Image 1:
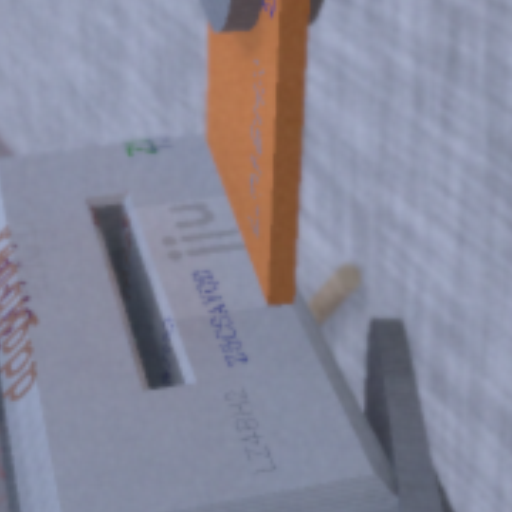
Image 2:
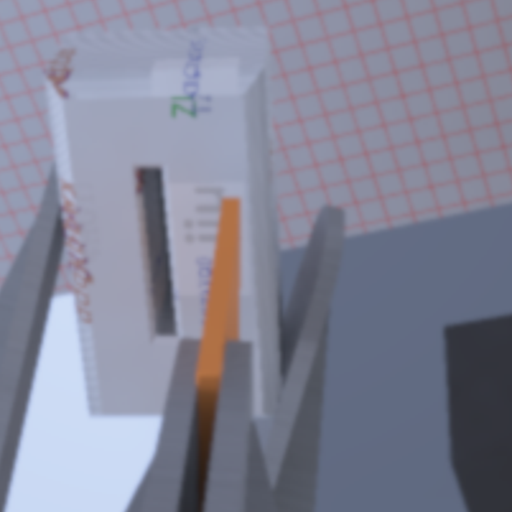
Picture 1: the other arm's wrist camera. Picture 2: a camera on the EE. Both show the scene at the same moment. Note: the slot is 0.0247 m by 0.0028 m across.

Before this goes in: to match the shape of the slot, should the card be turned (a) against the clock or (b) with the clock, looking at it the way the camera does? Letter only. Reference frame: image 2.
a
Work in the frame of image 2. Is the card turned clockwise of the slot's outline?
Yes.
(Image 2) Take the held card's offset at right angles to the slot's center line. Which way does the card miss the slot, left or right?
right
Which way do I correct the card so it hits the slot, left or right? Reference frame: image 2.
left
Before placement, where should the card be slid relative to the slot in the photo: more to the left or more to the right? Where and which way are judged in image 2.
It should be slid more to the left.
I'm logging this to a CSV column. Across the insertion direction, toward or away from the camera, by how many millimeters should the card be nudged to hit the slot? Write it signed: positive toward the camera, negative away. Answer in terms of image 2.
-2
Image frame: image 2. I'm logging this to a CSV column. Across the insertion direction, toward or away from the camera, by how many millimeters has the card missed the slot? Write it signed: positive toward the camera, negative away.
2
